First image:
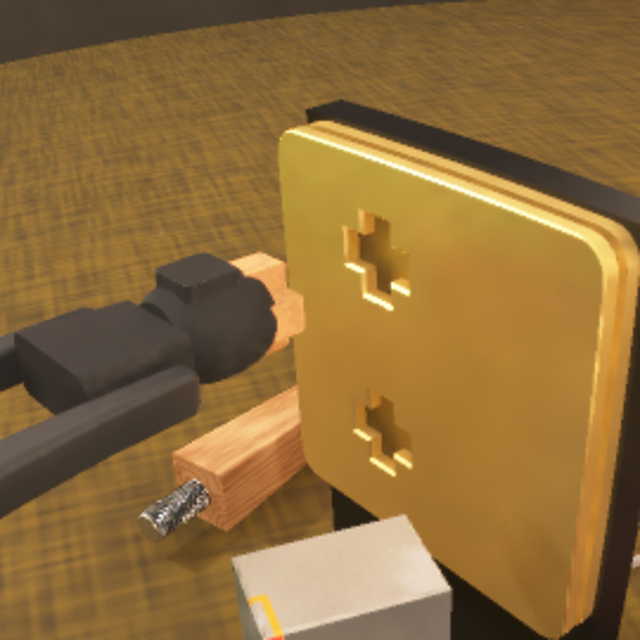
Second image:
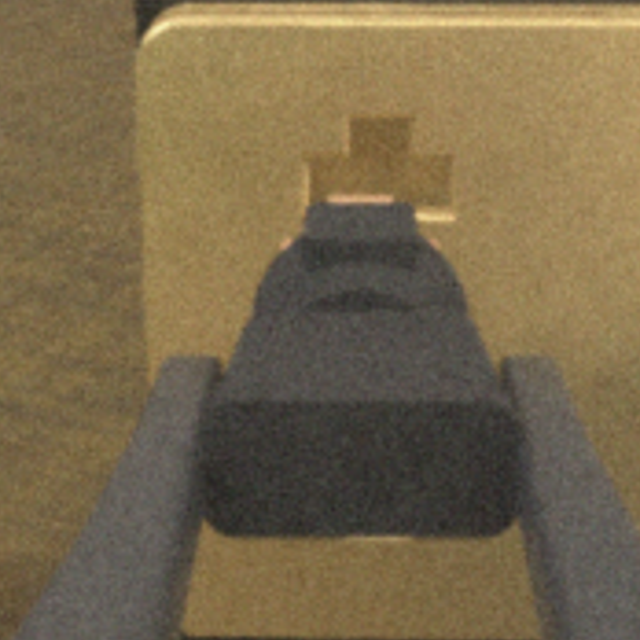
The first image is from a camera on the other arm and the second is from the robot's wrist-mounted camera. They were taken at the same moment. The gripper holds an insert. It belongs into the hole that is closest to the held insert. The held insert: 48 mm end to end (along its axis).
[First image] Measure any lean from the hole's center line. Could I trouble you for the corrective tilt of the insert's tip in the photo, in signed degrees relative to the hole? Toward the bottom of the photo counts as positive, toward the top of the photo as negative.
-1.5°
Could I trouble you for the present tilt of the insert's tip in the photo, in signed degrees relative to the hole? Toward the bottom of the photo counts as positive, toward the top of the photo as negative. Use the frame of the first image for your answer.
+1.5°
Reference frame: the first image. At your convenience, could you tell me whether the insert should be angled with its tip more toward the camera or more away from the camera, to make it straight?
Toward
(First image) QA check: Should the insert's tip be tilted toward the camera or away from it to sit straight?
The tip should be tilted 2.5° toward the camera.
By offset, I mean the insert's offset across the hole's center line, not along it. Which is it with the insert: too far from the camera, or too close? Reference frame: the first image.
Too far from the camera, 2 mm.
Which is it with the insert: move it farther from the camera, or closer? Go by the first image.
Move it closer to the camera, 2 mm.
